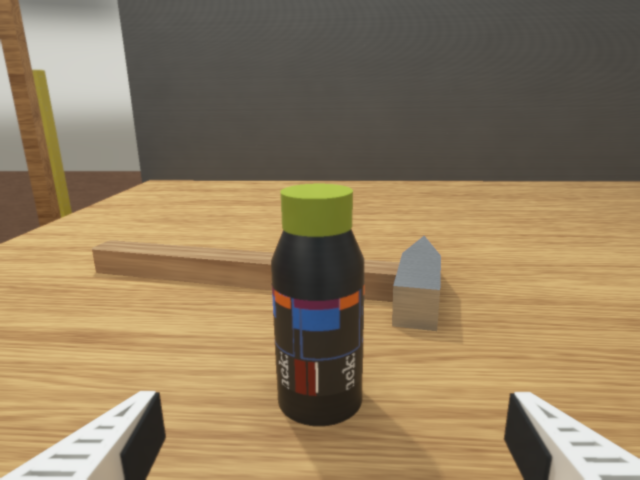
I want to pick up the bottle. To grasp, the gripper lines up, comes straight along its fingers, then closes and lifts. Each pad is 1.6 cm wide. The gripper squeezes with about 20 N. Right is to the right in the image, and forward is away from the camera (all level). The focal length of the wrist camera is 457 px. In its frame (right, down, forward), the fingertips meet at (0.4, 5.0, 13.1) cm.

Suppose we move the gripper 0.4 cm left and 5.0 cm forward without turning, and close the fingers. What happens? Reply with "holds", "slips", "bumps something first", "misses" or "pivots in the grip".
slips
